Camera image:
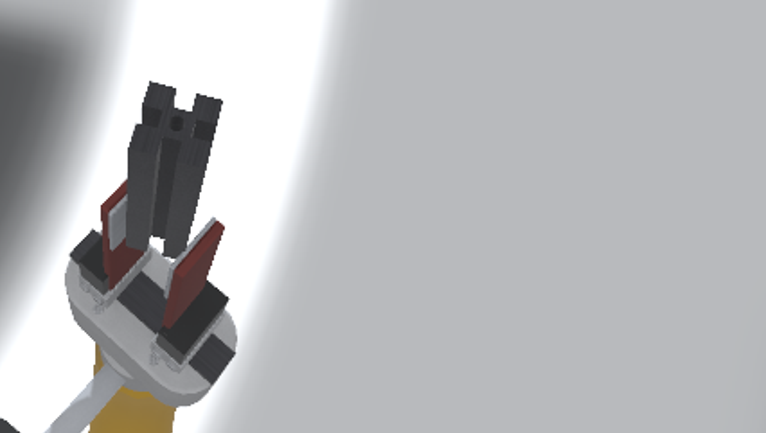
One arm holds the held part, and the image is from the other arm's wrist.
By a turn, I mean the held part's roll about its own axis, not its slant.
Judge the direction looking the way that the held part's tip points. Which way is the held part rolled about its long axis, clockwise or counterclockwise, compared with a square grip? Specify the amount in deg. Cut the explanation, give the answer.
clockwise, 26°

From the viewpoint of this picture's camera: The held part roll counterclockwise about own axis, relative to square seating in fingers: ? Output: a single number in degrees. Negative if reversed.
26

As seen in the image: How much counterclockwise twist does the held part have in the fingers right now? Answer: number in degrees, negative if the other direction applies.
26

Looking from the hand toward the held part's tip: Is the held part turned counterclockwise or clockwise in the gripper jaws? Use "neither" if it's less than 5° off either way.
clockwise

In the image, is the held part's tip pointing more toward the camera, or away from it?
toward
